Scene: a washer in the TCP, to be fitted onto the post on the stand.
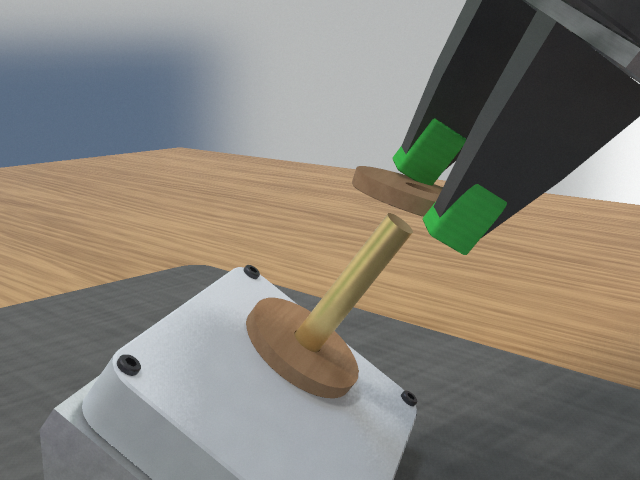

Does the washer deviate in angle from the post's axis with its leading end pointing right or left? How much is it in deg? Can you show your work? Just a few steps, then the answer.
Leading end at (416, 203)
10 mm back along its center line: (426, 173)
If it were straight, that would be at (436, 178)
The difference has a component of 10.8 px left
At about 3.27 px/mm, that's 10.8 / 3.27 = 3.3 mm
Its back end leans asin(3.3 / 10) = 19° that way, so its leading end points right
=> 19° right
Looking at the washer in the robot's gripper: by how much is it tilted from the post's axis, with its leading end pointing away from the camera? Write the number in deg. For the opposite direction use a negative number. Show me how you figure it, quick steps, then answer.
If it were straight, the washer would be seen about 76° from end-on
It's seen about 82° from end-on
Its back end leans 82 - 76 = 6° farther from the camera, so its leading end points closer to the camera
=> -6
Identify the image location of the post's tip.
(400, 223)
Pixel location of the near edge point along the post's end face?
(397, 226)
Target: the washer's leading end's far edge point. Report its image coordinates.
(423, 196)
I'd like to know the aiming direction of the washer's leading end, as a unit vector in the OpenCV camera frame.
[-0.29, 0.93, 0.22]
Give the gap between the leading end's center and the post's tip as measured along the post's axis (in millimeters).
8.0
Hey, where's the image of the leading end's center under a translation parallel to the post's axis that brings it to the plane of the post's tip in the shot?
(400, 223)
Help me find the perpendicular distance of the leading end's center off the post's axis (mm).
0.3
